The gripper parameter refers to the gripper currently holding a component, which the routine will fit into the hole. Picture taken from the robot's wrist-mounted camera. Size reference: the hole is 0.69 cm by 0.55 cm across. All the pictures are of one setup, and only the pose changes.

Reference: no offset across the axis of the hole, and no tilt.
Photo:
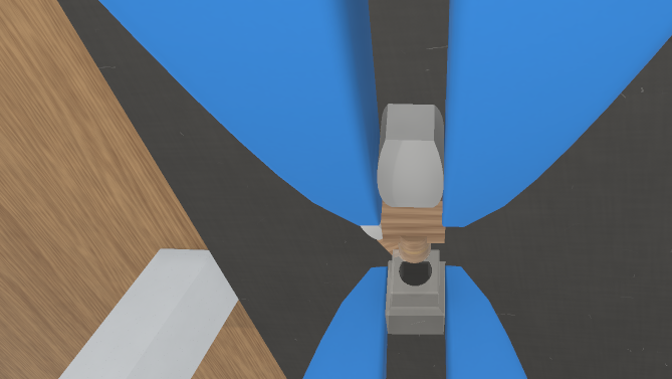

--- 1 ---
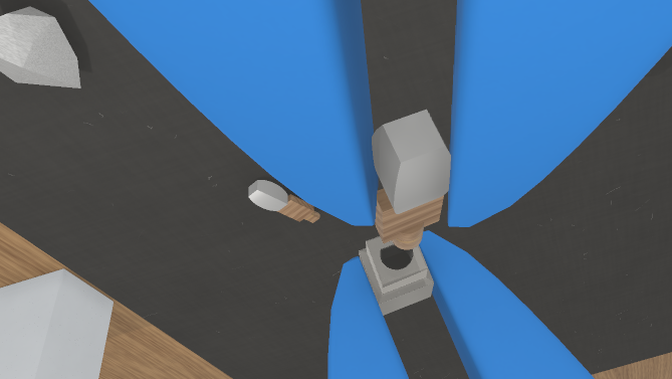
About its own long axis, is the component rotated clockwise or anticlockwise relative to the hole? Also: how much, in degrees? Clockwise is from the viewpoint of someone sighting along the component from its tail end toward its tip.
3 degrees anticlockwise
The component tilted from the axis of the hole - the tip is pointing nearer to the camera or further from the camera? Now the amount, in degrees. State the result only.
0 degrees
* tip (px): [406, 235]

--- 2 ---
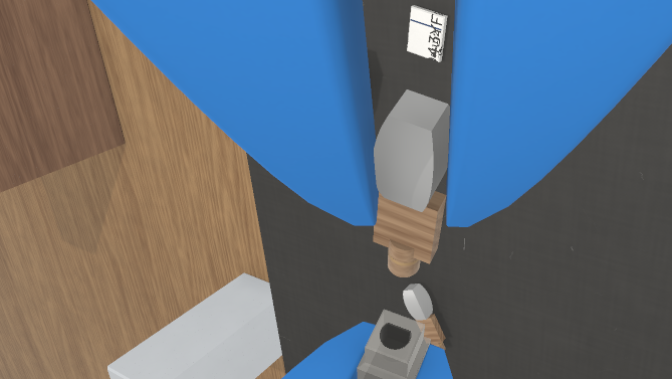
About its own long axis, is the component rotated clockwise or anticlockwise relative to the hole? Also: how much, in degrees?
2 degrees clockwise
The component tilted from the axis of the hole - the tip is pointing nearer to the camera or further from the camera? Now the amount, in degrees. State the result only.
0 degrees
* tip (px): [403, 264]
